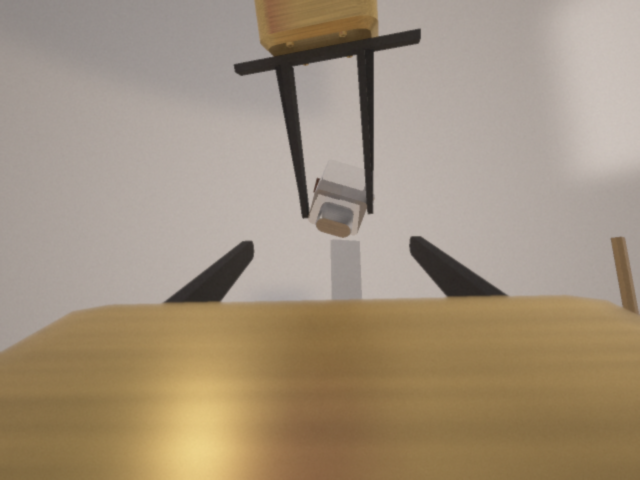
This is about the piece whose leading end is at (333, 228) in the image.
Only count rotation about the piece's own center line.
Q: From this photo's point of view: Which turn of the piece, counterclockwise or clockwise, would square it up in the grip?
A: Counterclockwise
